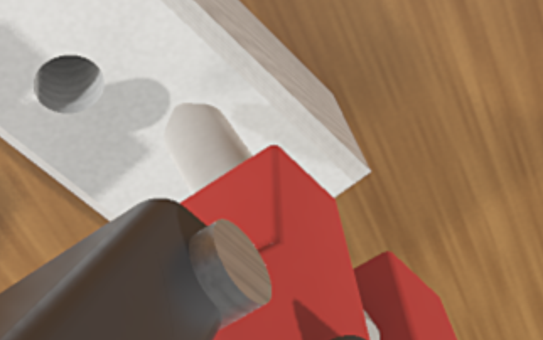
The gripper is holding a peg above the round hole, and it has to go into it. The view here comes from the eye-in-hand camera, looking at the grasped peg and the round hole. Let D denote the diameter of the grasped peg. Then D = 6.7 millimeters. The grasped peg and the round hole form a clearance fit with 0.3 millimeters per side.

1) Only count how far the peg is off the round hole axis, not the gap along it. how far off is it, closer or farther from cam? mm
farther, 3.6 mm
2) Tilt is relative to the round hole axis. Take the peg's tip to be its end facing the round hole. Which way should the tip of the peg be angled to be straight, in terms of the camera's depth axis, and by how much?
Toward the camera, 4°
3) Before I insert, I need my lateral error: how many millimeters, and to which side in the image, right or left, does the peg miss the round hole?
10.9 mm, right
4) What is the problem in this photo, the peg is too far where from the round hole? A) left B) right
B
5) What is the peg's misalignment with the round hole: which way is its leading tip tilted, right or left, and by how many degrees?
Left, 10 degrees
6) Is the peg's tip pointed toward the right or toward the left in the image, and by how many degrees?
Toward the left, 10°
